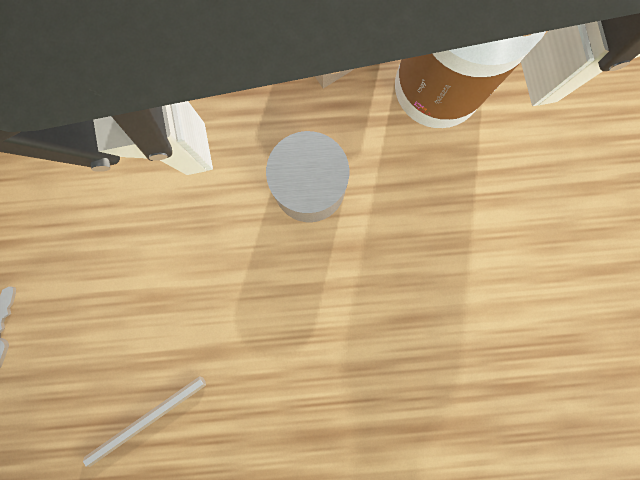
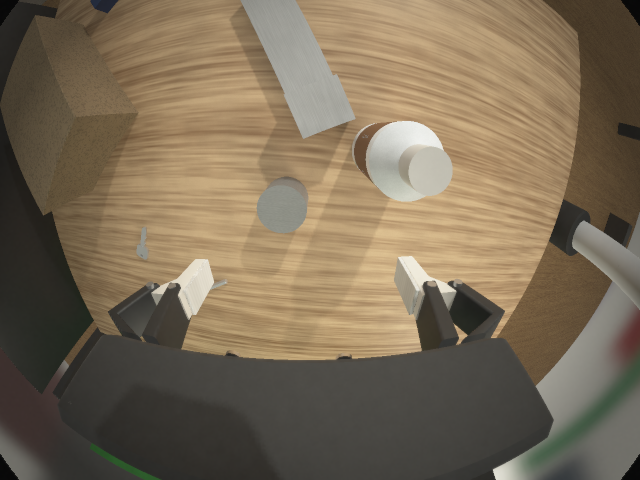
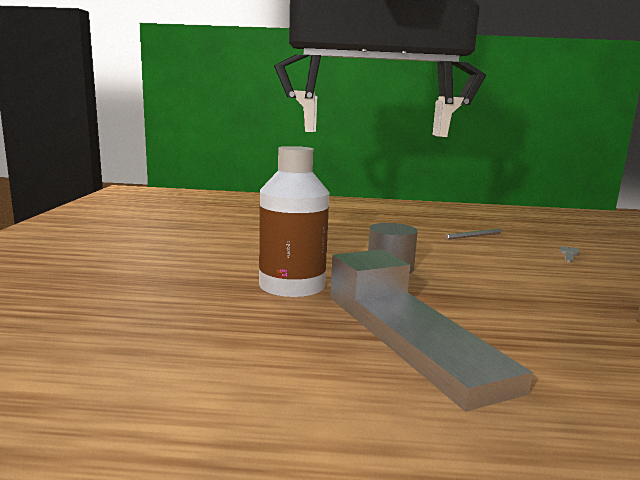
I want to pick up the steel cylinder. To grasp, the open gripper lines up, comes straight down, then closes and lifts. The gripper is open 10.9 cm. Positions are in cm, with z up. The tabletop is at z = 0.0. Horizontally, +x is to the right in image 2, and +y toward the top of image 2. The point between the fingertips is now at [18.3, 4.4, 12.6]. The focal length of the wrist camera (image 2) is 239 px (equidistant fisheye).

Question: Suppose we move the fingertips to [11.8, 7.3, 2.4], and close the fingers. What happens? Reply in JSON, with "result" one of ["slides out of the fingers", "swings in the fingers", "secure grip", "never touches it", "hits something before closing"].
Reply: {"result": "hits something before closing"}

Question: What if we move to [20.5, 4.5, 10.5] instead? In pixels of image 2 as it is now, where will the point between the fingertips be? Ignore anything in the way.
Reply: [336, 252]

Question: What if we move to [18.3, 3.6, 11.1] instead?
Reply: [302, 270]

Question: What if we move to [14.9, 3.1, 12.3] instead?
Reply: [247, 285]

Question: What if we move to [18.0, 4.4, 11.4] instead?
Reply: [295, 260]
